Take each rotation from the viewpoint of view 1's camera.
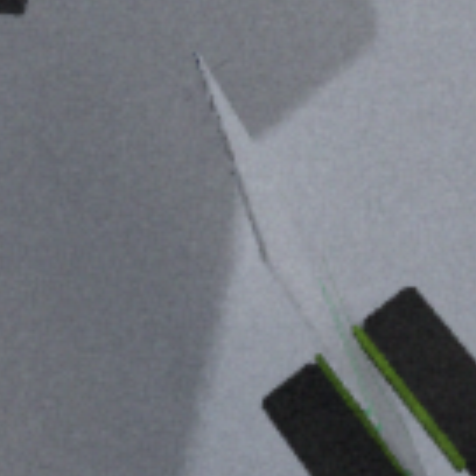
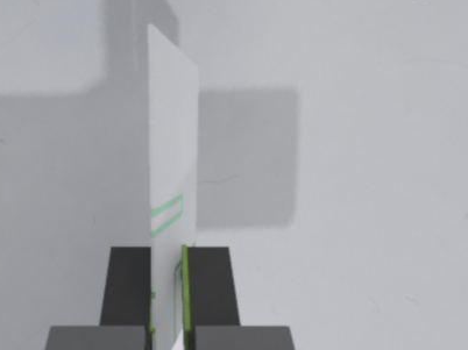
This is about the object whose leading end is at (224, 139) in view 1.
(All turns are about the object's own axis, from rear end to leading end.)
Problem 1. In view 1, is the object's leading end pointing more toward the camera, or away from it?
toward
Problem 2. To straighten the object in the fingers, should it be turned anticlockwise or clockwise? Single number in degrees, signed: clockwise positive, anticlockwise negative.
-14
